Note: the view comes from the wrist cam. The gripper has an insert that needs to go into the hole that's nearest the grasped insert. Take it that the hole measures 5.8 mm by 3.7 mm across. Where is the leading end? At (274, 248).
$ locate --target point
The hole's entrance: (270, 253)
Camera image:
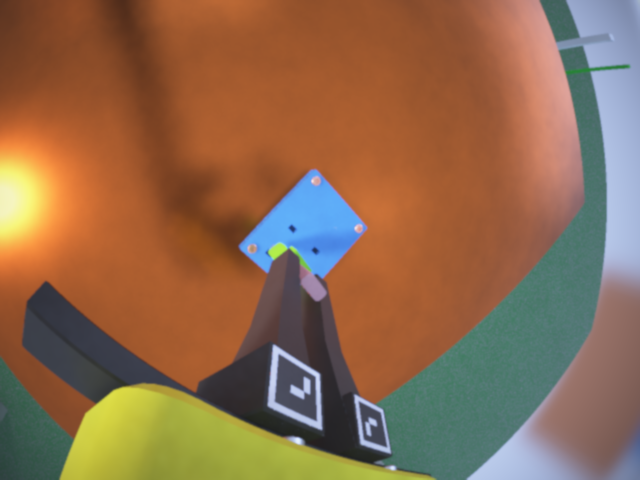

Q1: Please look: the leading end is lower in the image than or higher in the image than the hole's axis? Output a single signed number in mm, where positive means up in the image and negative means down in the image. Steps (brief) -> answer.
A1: Leading end at (274, 248), hole at (270, 253)
Gap along the axis ≈ 10.2 mm
Pushed straight in, it lands at (270, 245)
Its miss has a component of 8.2 px up in the image
Scale that way ≈ 1.48 px/mm
Offset = 8.2 / 1.48 = 5.5 mm
=> 5.5
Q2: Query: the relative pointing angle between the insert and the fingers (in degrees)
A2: 26
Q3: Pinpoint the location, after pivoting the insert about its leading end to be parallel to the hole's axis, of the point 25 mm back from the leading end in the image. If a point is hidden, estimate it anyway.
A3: (284, 259)
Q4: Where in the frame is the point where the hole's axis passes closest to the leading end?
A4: (273, 257)
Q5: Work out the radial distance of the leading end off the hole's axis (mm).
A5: 5.5
